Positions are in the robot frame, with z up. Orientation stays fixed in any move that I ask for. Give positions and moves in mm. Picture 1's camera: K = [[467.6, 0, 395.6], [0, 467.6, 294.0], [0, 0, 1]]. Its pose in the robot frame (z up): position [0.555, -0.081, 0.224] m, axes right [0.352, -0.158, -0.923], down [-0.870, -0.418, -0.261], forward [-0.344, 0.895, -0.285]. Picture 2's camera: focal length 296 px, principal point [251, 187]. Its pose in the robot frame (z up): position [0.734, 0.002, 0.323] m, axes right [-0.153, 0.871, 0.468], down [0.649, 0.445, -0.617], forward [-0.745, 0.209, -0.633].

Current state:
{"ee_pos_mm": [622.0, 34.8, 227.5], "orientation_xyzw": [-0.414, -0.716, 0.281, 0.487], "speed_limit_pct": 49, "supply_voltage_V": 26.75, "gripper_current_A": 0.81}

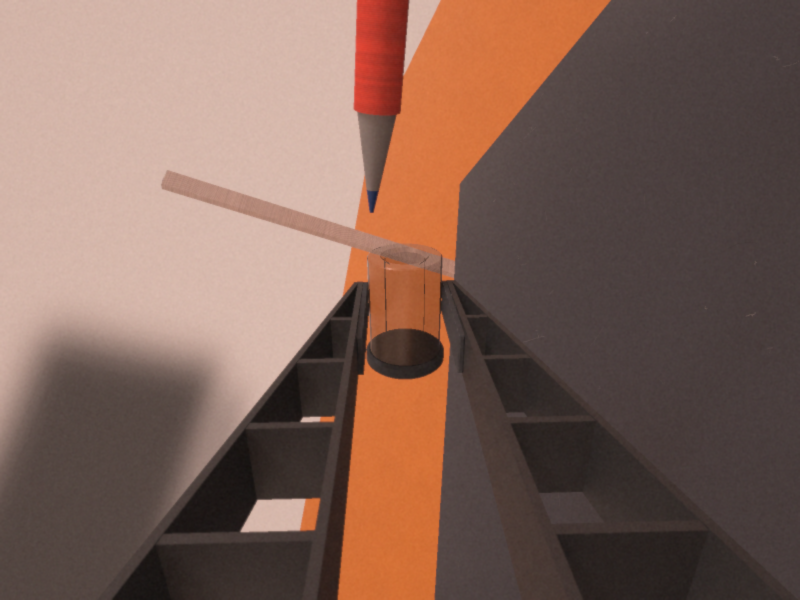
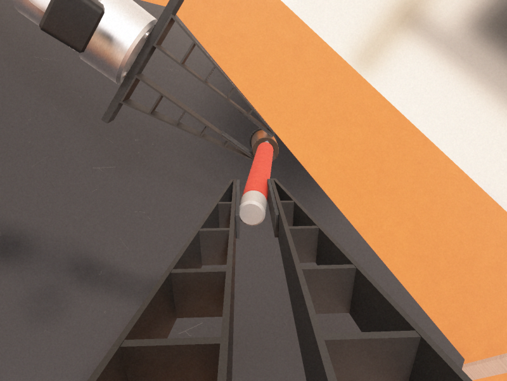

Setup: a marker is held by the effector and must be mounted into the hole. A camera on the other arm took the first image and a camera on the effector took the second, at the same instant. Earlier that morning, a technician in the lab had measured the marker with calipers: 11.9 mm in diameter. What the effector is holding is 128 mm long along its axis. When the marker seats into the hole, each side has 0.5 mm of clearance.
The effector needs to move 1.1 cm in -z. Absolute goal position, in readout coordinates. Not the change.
[622.0, 34.8, 216.5]

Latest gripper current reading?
0.81 A
